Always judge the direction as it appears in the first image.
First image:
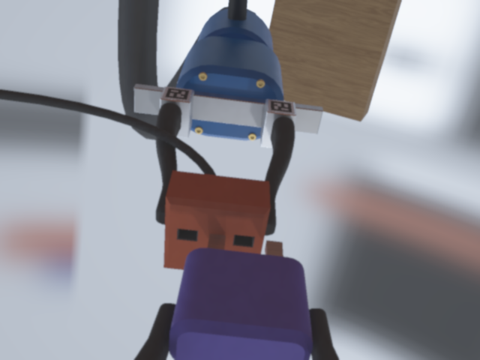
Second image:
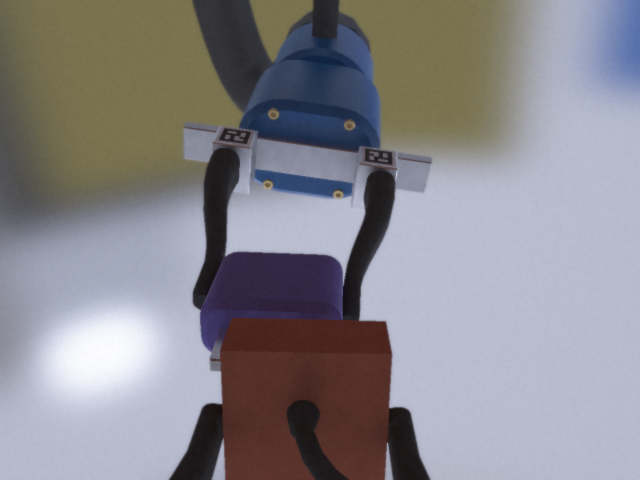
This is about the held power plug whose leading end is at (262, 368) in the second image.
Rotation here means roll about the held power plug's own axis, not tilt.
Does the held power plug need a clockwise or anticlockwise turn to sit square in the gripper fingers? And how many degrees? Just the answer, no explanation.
6° anticlockwise
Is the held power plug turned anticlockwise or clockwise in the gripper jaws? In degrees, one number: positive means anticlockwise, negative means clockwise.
-6
